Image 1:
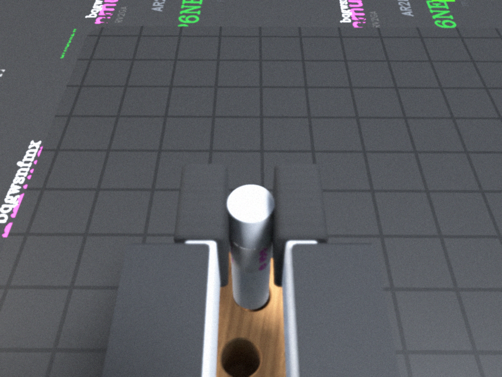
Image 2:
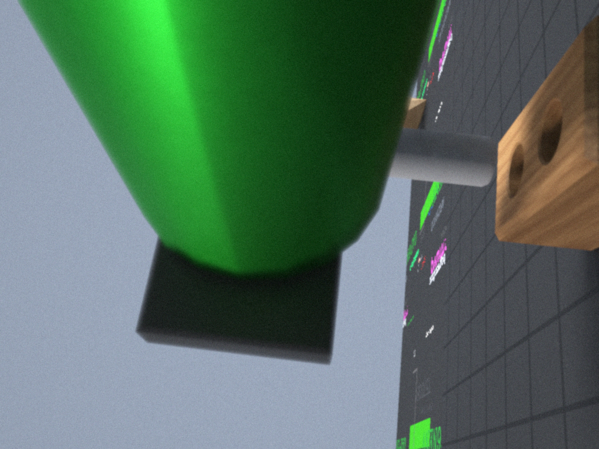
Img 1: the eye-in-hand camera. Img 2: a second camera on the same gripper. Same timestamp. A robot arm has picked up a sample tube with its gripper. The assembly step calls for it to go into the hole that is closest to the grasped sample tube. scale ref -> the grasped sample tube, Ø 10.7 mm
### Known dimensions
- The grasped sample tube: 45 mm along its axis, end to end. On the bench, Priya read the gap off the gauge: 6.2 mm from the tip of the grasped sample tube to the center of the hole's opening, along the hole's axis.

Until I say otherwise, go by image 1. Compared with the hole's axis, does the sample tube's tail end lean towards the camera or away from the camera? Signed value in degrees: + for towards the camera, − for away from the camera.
1
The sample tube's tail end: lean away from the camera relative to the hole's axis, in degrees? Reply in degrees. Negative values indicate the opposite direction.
-1
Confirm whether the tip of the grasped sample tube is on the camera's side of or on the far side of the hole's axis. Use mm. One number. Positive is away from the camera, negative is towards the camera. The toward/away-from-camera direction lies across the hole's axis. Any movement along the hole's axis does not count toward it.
-3.2
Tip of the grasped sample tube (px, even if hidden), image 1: (251, 294)
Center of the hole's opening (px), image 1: (252, 294)
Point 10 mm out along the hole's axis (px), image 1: (253, 278)
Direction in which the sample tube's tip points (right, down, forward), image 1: [0.00, 0.63, 0.78]
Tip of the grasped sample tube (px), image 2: (489, 162)
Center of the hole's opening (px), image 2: (514, 170)
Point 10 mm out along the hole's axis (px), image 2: (467, 165)
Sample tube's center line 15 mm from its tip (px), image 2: (418, 154)
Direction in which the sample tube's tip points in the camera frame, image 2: [0.99, 0.11, -0.05]
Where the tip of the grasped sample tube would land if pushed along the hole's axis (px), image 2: (519, 164)
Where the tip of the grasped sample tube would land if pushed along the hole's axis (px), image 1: (250, 303)
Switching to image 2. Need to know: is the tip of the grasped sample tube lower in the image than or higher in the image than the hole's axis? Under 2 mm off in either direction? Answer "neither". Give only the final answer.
neither
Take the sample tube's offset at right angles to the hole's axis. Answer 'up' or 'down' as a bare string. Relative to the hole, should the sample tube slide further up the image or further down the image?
down
